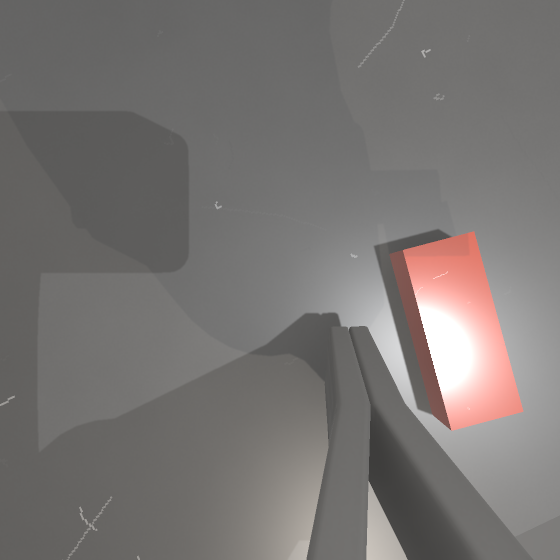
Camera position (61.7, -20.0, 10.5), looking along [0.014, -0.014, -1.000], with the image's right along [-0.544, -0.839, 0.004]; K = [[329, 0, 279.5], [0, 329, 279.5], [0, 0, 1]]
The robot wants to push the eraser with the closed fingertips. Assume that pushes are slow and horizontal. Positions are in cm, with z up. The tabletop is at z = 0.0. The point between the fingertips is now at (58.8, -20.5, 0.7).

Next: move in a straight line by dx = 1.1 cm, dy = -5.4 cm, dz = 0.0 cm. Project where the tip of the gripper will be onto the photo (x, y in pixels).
(475, 226)

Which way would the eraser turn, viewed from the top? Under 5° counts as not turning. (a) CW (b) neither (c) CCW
a

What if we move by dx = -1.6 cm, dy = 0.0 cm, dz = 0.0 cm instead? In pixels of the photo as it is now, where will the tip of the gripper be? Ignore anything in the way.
(373, 402)
